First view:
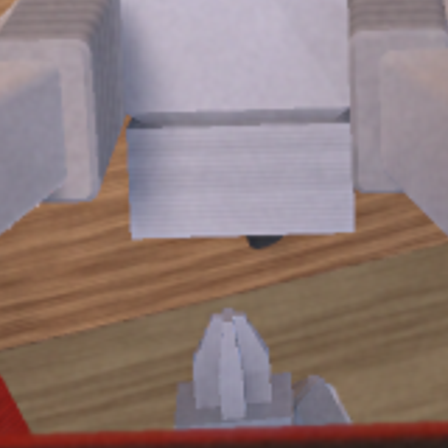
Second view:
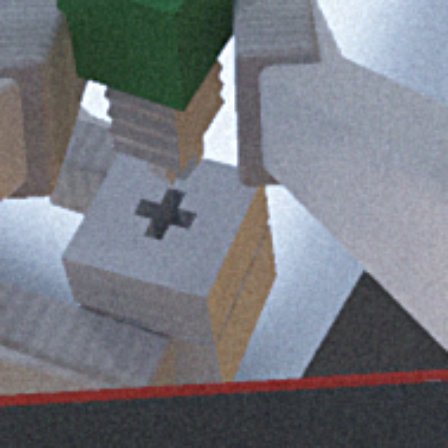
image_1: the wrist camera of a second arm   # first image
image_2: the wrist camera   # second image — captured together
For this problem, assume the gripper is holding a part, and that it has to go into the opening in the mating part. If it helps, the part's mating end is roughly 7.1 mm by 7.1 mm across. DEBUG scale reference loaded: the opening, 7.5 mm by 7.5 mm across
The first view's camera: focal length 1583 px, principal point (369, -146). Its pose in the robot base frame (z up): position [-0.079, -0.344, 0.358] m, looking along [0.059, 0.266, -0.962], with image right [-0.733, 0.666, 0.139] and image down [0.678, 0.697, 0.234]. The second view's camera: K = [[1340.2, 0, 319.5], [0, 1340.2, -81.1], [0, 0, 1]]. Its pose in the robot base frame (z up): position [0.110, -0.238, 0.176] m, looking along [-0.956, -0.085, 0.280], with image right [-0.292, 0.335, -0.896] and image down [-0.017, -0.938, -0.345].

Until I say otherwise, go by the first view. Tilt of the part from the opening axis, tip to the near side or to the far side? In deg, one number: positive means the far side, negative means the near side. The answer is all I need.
-2
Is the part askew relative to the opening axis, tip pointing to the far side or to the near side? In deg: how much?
2° to the near side
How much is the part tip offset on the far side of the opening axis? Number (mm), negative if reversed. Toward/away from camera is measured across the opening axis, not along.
+4
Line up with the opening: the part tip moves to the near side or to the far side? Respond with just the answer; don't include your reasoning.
Near side
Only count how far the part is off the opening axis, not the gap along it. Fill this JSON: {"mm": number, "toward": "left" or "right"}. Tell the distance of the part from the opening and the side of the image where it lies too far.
{"mm": 2, "toward": "left"}
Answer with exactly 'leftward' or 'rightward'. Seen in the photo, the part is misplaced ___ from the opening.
leftward
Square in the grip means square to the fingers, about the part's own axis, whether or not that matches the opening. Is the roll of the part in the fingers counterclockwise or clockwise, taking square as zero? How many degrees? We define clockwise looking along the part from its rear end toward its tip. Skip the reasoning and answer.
26° clockwise
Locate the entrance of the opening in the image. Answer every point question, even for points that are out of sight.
(249, 197)
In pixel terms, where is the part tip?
(227, 314)
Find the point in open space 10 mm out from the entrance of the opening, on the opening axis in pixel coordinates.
(253, 303)
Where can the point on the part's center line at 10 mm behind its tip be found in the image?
(235, 413)
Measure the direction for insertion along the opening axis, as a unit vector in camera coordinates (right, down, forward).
[-0.03, -0.99, -0.12]
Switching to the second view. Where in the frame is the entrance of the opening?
(165, 213)
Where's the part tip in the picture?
(174, 174)
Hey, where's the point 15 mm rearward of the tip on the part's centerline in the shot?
(165, 84)
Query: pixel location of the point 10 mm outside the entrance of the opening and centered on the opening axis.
(154, 162)
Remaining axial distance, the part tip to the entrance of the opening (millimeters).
13 mm
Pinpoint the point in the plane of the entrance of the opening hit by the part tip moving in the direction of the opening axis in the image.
(187, 240)
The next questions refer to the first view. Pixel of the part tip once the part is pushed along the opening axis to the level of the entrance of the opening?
(222, 183)
